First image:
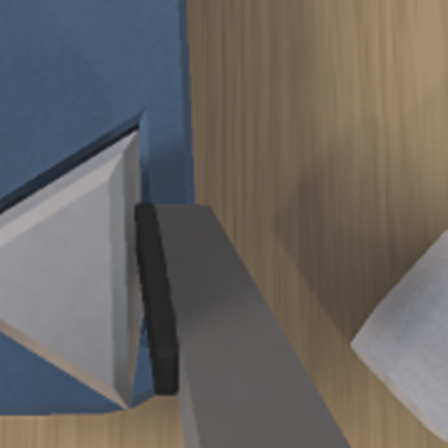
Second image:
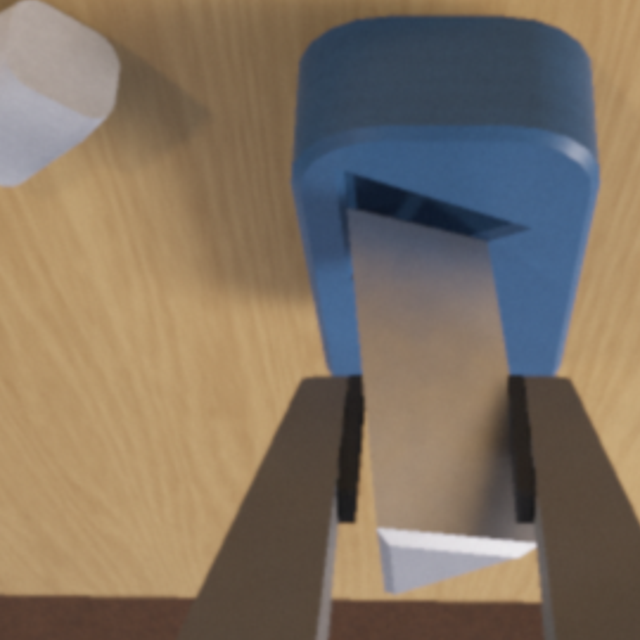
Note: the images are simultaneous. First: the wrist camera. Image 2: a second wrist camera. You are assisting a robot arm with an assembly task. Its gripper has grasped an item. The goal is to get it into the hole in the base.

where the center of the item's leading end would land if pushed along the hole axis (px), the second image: (396, 234)
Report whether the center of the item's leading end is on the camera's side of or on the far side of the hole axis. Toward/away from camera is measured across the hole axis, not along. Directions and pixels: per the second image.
far side
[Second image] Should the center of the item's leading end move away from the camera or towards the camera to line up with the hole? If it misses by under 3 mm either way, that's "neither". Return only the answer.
neither
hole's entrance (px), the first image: (83, 228)
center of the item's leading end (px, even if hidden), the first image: (93, 215)
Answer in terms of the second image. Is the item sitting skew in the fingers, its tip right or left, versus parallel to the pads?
left
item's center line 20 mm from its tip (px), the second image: (412, 378)
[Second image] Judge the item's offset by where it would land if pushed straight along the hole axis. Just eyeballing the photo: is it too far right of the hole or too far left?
It's too far left.
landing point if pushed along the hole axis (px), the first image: (92, 215)
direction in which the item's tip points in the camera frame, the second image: [-0.11, -0.84, 0.53]
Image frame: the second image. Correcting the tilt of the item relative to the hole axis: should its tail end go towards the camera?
no
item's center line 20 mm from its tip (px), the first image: (79, 239)
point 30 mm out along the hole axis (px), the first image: (92, 246)
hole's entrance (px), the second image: (405, 228)
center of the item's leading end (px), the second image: (396, 242)
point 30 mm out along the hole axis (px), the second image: (402, 449)
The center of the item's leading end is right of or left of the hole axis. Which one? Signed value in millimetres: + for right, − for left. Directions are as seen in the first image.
1.1
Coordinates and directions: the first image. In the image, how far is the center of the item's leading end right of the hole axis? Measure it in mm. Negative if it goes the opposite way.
1.1
